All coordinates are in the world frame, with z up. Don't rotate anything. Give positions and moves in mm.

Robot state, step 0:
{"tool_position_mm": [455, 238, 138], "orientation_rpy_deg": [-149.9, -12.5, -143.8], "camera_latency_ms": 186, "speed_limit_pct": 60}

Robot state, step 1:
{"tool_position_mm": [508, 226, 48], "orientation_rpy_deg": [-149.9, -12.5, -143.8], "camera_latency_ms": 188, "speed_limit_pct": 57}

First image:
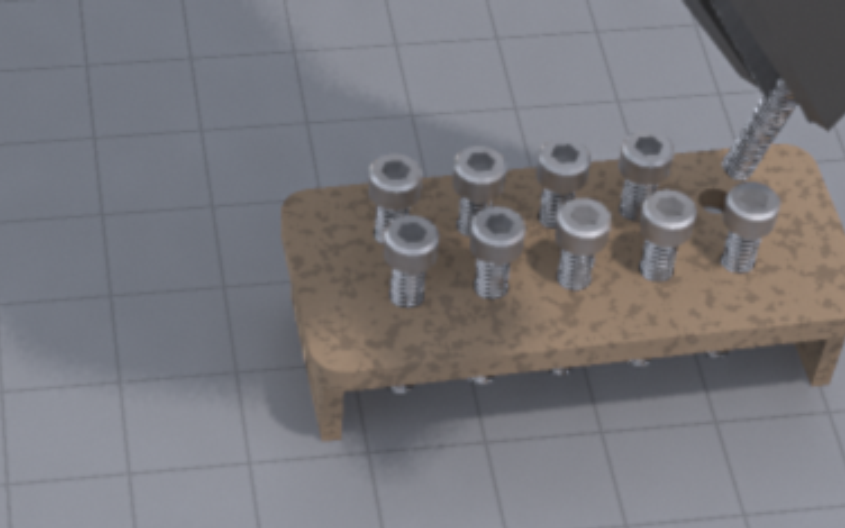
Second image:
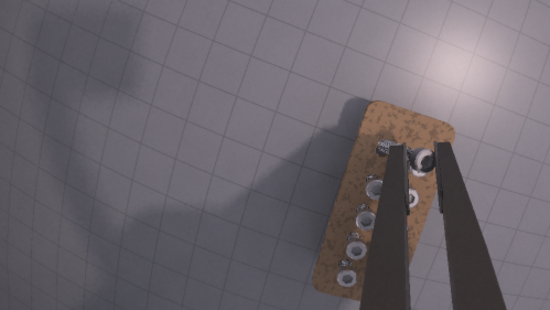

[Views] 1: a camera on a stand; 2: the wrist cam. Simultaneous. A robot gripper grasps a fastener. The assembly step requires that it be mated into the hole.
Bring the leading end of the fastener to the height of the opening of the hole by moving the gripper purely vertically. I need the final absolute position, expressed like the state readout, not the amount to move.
[508, 226, 43]
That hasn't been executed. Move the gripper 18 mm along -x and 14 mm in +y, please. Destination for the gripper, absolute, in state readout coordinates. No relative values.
[490, 240, 48]
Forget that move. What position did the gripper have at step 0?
[455, 238, 138]
